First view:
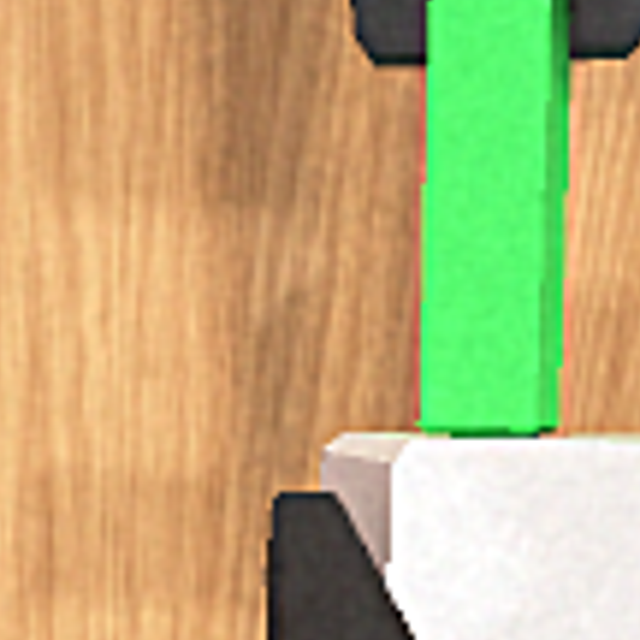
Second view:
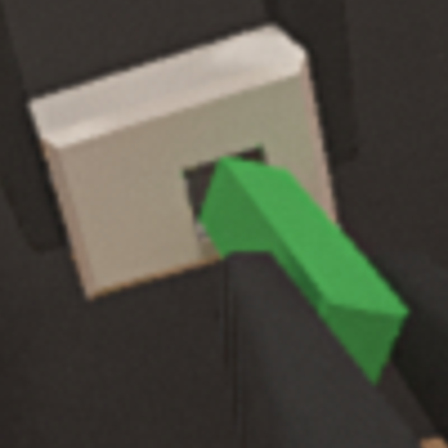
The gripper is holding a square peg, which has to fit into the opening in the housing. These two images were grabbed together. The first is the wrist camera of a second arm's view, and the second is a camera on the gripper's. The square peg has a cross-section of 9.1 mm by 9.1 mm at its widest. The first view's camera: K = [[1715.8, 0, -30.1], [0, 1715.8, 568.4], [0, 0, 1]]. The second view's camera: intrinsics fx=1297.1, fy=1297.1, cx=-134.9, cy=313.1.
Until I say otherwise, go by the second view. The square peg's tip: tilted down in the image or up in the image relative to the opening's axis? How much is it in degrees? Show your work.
Tip at (241, 193)
30 mm back along its center line: (314, 292)
If it were straight, that would be at (309, 293)
The difference has a component of 1.2 px up in the image
At about 8.29 px/mm, that's 1.2 / 8.29 = 0.1 mm
Its back end leans asin(0.1 / 30) = 0° that way
So: 0°

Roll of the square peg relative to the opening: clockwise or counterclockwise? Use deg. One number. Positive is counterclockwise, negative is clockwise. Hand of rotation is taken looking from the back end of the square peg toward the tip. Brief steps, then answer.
Across its tip, its midline runs from (231, 220) to (251, 165)
Matched to the opening, that would run from (247, 219) to (235, 166)
So it's rolled about 30° clockwise
So: -30

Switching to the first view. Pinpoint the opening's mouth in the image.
(507, 436)

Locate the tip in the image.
(489, 433)

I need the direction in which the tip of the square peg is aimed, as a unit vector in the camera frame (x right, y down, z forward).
[0.00, 0.99, 0.11]

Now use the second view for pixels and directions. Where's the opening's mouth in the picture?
(230, 194)

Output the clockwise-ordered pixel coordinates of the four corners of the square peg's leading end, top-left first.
(222, 159), (280, 170), (260, 226), (202, 215)

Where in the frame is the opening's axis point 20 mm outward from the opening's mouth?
(271, 257)

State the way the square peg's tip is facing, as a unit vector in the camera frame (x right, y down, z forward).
[-0.01, -0.45, 0.89]

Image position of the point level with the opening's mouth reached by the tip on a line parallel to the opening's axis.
(240, 192)

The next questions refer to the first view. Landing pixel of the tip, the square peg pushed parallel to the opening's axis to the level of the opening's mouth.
(489, 436)
